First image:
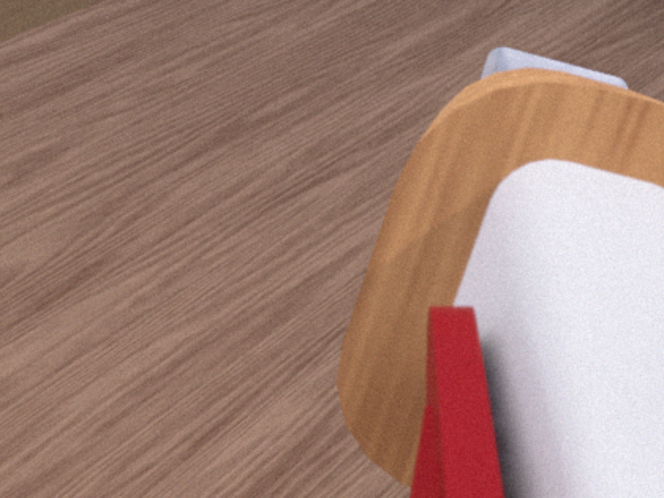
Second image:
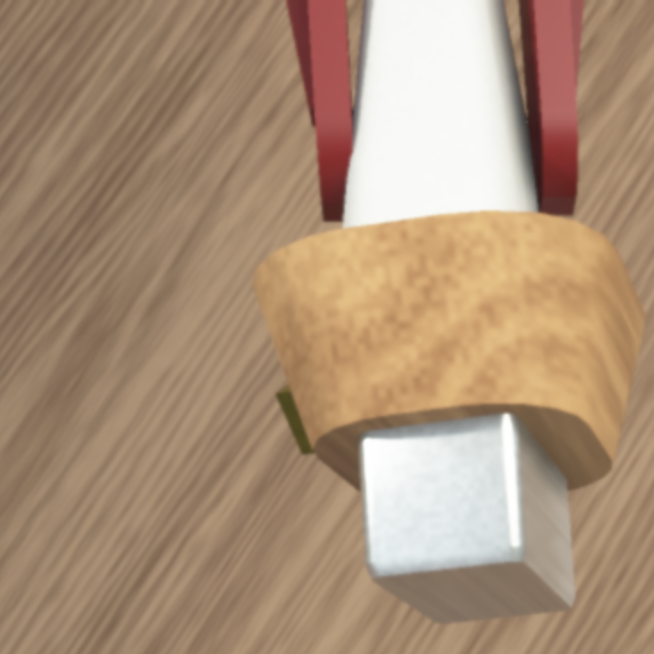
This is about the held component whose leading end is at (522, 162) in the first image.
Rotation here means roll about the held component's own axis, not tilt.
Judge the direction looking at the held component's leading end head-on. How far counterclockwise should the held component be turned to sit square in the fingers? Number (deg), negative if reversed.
-16

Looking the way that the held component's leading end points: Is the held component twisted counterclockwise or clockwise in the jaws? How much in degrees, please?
16 deg clockwise

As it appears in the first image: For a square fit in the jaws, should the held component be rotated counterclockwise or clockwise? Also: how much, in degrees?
16 deg counterclockwise
